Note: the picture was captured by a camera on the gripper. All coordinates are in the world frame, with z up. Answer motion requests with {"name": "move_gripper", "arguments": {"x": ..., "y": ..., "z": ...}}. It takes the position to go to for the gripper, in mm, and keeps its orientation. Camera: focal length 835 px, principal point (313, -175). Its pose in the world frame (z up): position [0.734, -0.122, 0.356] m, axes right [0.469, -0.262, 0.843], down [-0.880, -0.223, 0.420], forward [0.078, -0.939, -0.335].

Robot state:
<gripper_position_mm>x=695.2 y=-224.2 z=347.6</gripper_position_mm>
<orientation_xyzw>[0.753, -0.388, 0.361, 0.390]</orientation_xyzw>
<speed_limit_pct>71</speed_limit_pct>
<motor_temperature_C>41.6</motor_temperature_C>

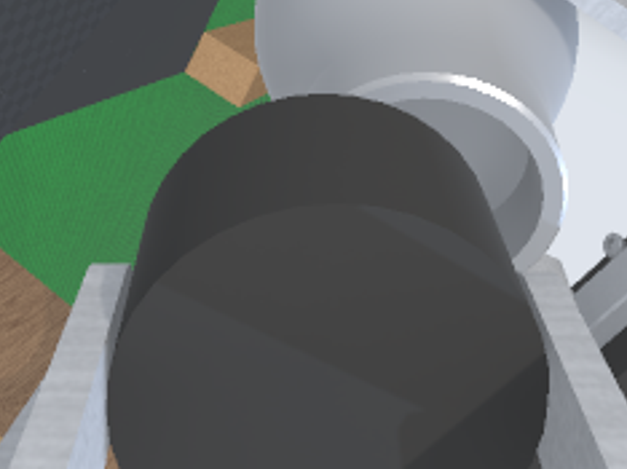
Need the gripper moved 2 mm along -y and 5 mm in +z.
{"name": "move_gripper", "arguments": {"x": 695.2, "y": -226.2, "z": 352.6}}
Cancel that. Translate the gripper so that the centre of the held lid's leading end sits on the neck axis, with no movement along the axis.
{"name": "move_gripper", "arguments": {"x": 700.5, "y": -227.5, "z": 360.0}}
